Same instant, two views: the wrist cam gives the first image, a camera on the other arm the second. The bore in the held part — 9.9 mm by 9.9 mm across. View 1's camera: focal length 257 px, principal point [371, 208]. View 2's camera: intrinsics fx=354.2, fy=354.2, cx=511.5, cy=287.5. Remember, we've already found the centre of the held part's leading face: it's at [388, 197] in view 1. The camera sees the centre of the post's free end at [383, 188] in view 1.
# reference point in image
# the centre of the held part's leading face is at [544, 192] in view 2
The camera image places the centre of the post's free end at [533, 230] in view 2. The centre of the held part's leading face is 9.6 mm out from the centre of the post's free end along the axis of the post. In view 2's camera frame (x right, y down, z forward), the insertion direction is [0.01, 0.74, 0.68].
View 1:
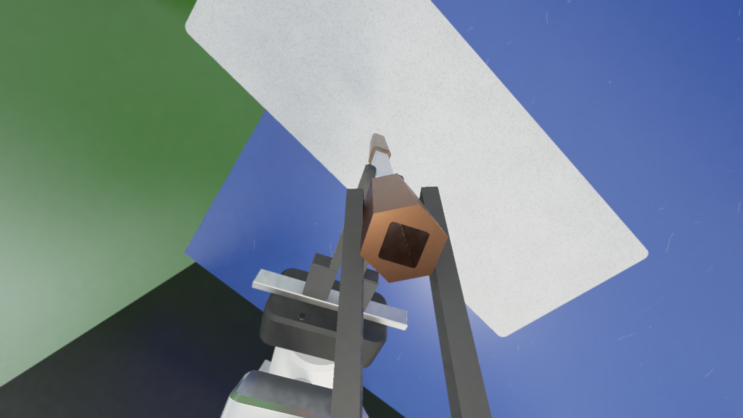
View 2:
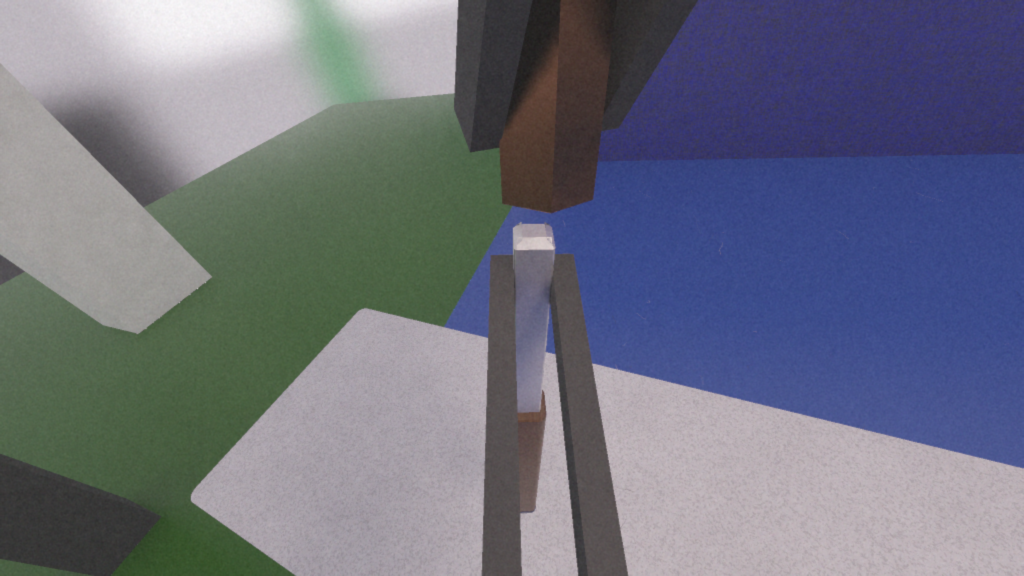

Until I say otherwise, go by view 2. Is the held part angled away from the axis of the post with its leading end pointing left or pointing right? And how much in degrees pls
2° right
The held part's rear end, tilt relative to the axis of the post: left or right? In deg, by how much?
2° left
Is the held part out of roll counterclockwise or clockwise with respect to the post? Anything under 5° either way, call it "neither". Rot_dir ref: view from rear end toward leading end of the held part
neither
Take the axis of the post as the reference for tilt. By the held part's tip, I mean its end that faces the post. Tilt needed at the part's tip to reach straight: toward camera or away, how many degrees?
Away, 5°
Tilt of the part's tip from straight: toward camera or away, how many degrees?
Toward, 5°
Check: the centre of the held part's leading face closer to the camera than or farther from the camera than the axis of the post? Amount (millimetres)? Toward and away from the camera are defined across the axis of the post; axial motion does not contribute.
0.2 mm farther
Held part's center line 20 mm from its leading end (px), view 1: [392, 210]
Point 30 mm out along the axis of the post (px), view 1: [386, 214]
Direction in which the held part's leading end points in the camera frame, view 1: [-0.01, -0.28, 0.96]
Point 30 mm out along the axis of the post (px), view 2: [539, 85]
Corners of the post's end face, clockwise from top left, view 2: [516, 221], [548, 221], [552, 239], [517, 240]
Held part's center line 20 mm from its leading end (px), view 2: [547, 86]
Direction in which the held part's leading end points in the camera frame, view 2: [0.03, 0.79, 0.61]
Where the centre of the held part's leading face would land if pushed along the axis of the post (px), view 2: [542, 230]
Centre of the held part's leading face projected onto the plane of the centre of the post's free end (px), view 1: [387, 190]
